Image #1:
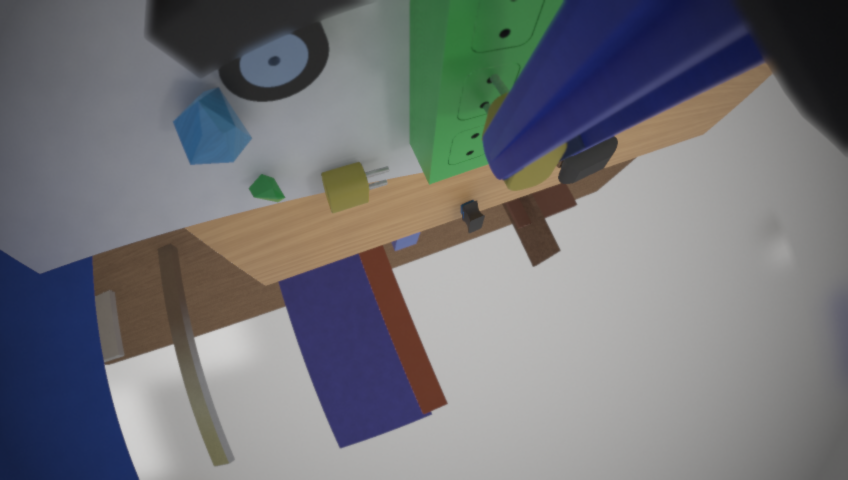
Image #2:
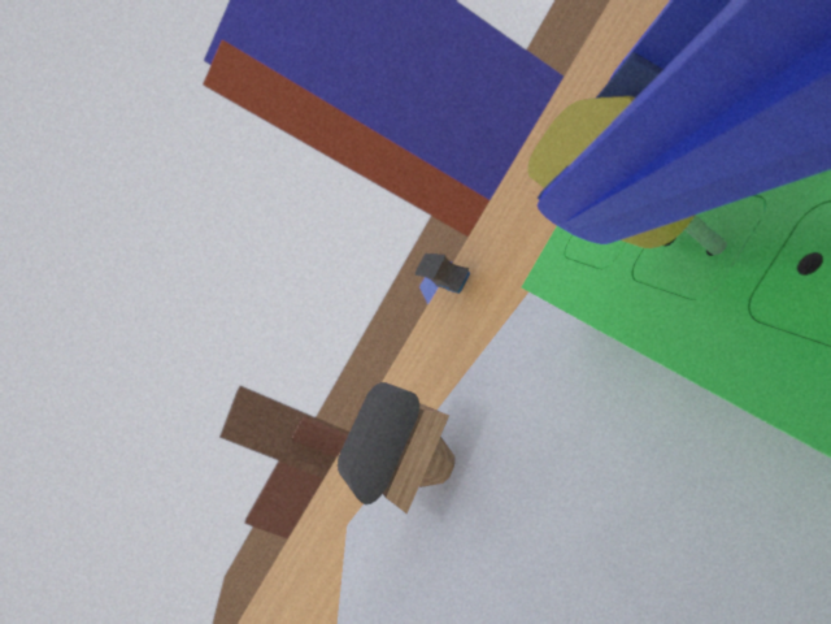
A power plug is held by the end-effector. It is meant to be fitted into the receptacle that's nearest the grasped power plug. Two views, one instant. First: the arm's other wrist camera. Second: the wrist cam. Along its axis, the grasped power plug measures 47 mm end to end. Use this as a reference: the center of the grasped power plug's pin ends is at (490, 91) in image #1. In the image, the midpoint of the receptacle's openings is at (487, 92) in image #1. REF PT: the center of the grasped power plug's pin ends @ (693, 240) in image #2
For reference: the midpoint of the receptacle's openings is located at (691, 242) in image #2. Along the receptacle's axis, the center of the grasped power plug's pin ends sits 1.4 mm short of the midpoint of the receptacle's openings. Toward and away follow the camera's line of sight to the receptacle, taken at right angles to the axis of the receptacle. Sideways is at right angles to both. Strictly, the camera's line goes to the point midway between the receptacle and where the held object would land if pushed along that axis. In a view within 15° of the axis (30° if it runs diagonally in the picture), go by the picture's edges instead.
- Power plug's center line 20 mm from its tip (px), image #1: (509, 120)
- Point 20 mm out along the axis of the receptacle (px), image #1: (508, 124)
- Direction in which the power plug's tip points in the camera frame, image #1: [-0.31, -0.87, 0.39]
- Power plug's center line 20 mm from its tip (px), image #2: (646, 200)
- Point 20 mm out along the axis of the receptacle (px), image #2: (636, 206)
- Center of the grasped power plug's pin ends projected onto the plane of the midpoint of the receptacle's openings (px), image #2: (696, 243)
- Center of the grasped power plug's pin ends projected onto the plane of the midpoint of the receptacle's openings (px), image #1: (488, 89)

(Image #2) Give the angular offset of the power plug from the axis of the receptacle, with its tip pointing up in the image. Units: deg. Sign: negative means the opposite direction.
-5

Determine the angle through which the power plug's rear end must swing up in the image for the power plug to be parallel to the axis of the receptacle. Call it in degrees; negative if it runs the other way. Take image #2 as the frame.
-5

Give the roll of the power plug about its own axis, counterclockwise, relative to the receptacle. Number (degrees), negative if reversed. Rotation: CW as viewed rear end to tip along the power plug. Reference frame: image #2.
-2

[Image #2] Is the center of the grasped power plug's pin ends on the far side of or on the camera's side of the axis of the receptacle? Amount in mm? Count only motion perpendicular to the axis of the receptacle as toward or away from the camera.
2.2 mm to the camera's side

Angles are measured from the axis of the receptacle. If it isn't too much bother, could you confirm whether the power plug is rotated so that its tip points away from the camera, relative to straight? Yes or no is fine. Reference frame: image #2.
Yes

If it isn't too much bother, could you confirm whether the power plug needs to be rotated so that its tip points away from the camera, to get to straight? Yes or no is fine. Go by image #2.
No

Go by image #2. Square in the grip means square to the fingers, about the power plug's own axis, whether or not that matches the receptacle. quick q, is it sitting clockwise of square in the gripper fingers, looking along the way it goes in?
yes
